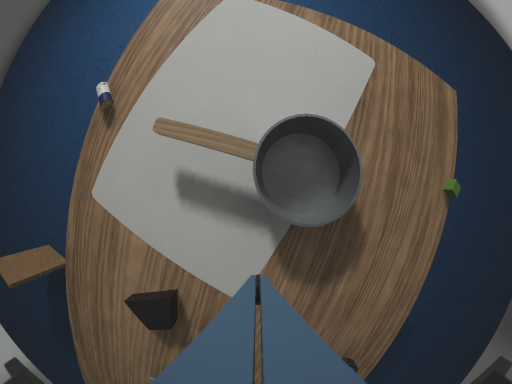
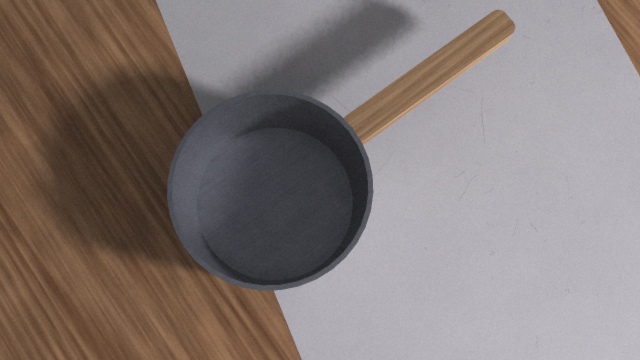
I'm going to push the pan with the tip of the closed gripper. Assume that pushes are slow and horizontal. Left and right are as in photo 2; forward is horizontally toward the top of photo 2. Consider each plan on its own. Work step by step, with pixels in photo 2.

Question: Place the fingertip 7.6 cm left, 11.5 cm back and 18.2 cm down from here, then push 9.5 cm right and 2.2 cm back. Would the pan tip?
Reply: Center of mass: [285, 189]
Path: [138, 223] to [267, 253]
The push is 1.6 cm up, and the edge of the base is 5.3 cm past the center of mass.
Tipping takes table friction over about 3.3, and most tables have less.
Answer: No

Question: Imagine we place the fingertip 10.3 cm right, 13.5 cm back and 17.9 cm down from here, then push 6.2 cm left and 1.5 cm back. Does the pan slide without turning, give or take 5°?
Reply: Center of mass: [285, 189]
Path: [383, 249] to [297, 269]
Looking along the push, its line passes 6.0 cm left of the center of mass.
Pushing on the left turns it clockwise.
Answer: No.
